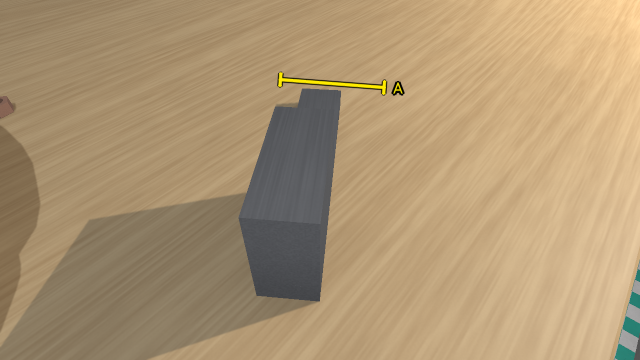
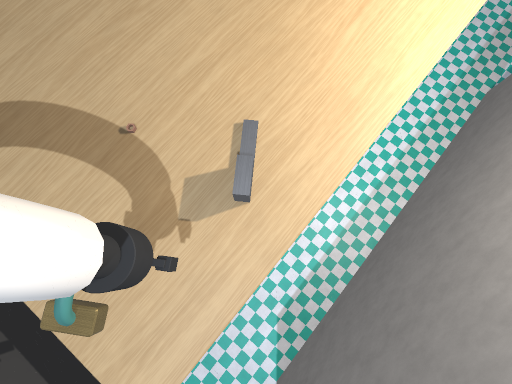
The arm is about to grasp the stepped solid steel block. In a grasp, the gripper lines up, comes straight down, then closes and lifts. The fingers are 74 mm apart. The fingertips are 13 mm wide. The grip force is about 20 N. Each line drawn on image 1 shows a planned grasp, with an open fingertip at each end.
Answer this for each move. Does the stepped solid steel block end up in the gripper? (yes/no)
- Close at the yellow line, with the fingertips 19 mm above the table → no
